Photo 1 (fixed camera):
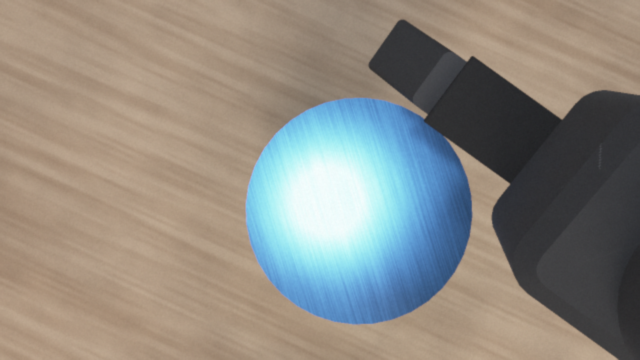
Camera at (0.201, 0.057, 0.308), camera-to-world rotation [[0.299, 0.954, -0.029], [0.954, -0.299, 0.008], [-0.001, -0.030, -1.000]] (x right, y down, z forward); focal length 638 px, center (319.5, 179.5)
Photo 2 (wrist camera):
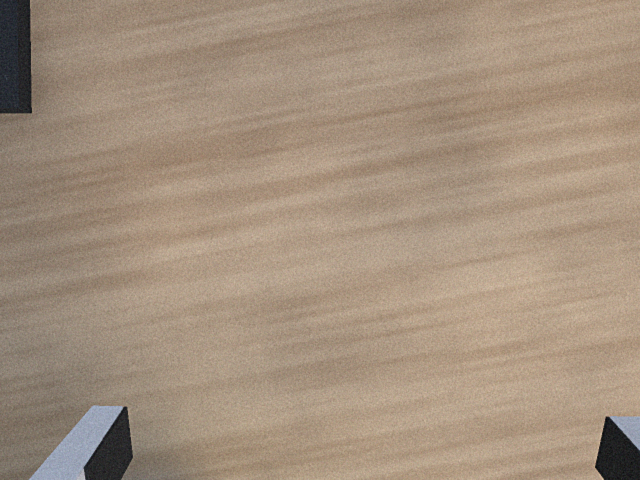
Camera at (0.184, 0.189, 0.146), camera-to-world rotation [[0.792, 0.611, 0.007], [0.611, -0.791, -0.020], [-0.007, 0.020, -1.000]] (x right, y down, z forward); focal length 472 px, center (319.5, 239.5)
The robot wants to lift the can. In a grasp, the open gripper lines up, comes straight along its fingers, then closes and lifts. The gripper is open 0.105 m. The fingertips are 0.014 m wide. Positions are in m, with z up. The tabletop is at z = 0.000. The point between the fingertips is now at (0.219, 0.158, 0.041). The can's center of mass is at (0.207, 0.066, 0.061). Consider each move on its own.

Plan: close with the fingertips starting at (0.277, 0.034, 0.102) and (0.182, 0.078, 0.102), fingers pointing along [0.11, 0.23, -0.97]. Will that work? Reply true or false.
false

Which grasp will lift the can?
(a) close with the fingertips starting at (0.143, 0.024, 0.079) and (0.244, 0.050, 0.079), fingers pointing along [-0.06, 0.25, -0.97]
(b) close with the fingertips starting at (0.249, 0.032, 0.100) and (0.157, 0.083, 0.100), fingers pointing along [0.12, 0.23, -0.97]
(b)

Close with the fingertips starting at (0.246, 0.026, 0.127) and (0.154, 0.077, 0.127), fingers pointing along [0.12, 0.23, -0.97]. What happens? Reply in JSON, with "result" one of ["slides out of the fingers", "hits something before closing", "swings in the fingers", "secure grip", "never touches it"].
{"result": "never touches it"}

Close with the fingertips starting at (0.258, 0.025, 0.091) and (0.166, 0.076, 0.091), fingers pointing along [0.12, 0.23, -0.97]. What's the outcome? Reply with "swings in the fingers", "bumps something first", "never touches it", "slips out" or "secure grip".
secure grip

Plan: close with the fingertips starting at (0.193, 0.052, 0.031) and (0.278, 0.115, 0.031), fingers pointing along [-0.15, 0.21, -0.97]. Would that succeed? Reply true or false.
false
